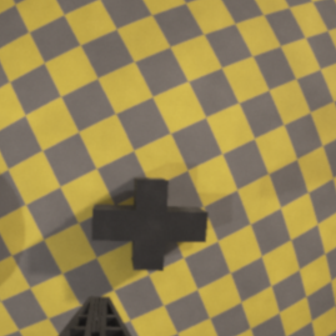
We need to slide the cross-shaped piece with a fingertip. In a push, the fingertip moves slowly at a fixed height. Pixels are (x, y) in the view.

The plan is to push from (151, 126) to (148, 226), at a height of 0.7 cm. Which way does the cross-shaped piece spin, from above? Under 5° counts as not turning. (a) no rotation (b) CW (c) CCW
a
